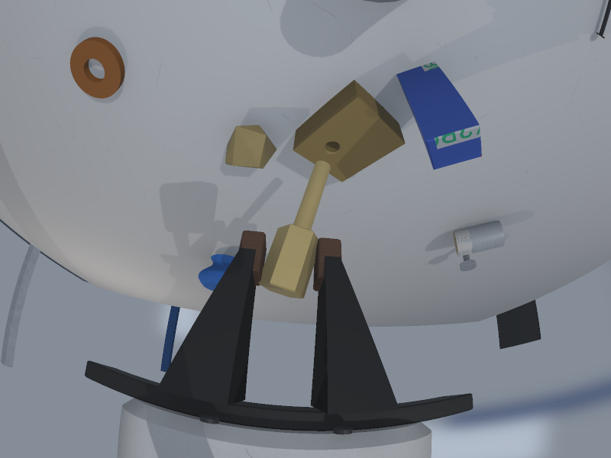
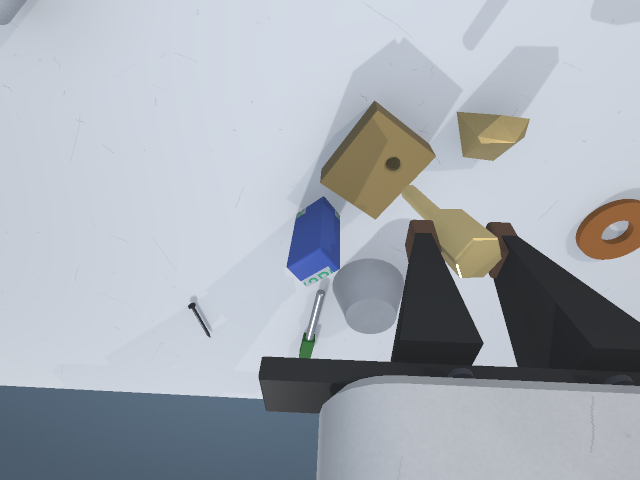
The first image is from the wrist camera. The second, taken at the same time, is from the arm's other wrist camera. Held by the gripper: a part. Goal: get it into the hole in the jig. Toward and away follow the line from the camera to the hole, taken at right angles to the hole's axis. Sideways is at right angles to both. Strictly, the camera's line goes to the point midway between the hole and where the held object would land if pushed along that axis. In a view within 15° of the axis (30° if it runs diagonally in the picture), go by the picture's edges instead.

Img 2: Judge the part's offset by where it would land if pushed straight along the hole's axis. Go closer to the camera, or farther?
Closer.
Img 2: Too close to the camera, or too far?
Too far.
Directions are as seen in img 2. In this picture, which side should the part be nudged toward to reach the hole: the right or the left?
It should be nudged toward the left.
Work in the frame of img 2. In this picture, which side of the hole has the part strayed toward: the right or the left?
It has strayed toward the right.
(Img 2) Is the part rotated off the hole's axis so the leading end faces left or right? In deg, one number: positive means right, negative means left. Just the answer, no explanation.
-14
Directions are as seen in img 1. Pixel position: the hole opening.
[332, 147]
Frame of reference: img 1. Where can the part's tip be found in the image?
[322, 166]
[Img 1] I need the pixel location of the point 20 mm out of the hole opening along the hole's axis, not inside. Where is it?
[333, 176]
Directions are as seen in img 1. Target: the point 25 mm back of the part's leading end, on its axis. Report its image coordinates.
[307, 211]
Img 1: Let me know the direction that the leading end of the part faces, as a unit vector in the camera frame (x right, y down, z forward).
[0.29, -0.86, 0.41]
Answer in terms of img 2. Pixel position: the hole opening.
[393, 164]
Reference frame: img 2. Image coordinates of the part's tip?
[409, 192]
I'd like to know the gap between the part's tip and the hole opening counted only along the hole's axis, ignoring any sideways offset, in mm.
19.4
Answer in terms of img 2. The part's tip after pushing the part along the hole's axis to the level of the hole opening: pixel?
[403, 174]
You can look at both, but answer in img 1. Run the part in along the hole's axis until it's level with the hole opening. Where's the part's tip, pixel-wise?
[323, 139]
